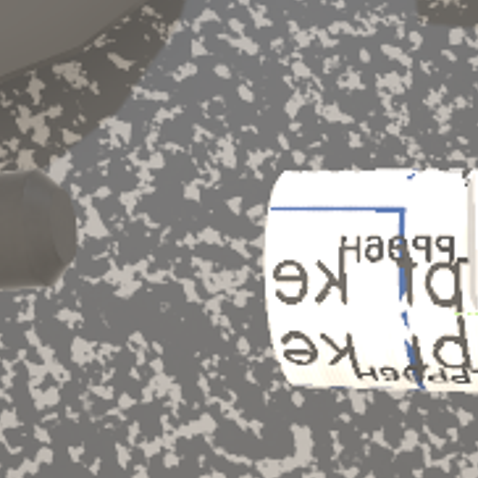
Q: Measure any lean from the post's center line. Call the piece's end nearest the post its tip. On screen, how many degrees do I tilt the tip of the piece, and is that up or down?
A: 5.1°, down
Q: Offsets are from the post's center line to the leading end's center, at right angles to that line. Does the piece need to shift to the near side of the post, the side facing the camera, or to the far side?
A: far
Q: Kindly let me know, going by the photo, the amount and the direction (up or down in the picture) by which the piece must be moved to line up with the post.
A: Up, 5 mm
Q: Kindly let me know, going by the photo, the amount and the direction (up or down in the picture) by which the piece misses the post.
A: Down, 5 mm
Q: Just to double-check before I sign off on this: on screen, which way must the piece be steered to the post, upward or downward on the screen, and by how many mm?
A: Upward, 5 mm
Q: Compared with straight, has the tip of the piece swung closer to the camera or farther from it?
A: closer
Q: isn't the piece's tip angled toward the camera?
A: yes
